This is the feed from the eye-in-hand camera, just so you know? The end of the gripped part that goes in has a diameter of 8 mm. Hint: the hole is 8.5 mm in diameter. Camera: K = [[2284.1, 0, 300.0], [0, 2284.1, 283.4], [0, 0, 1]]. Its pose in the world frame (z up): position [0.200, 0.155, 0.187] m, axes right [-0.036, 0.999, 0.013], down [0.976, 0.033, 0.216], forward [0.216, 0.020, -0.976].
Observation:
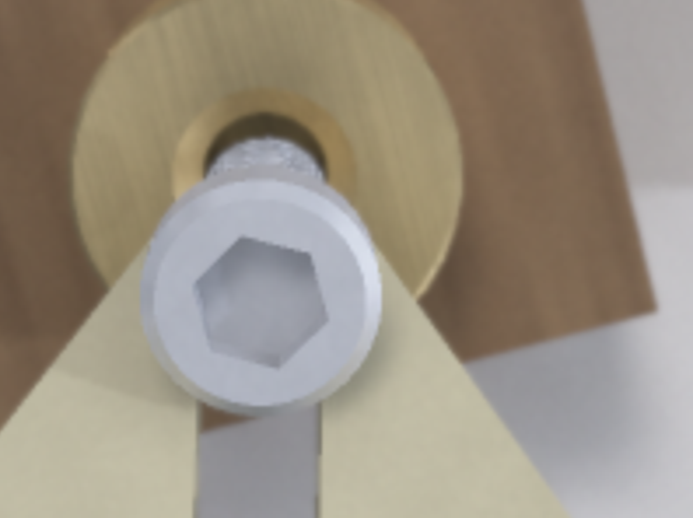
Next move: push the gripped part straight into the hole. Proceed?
Yes. It's lined up and straight, so push it straight in.

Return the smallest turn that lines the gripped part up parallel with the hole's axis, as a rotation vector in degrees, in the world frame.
[0, 0, 0]

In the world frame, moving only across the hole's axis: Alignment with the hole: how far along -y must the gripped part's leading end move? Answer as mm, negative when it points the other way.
0.0

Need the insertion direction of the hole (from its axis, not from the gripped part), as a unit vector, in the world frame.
[0.00, 0.00, -1.00]

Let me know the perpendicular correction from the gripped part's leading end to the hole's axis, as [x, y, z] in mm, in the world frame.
[0.0, 0.0, 0.0]
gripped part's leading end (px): (265, 198)
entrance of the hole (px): (265, 179)
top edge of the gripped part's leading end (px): (264, 138)
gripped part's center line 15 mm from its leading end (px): (262, 245)
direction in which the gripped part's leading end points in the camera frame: [-0.01, -0.22, 0.98]
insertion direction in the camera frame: [-0.01, -0.22, 0.98]

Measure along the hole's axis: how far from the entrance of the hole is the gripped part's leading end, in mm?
Can't tell exactly when looking along the axis: roughly 0 to 9 mm. A side view would help.
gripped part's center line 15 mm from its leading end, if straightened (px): (264, 246)
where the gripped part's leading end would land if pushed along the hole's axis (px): (265, 179)
